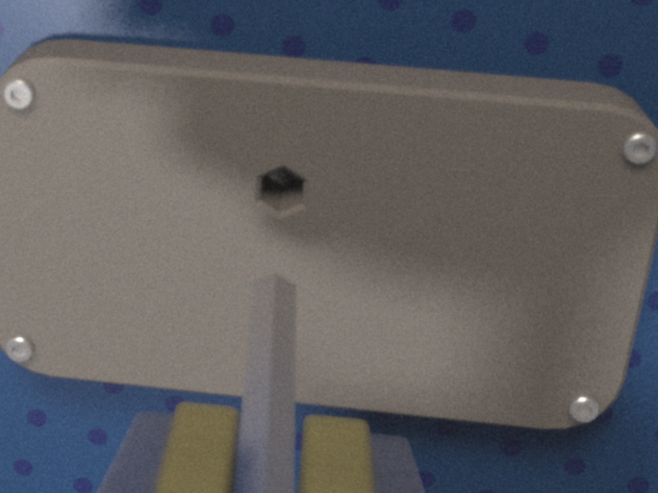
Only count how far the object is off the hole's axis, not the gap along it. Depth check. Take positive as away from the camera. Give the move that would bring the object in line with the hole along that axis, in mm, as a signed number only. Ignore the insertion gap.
-4
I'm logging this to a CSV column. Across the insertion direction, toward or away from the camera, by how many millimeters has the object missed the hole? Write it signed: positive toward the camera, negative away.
-4
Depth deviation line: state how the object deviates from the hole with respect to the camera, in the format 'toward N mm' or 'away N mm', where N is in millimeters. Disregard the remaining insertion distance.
away 4 mm
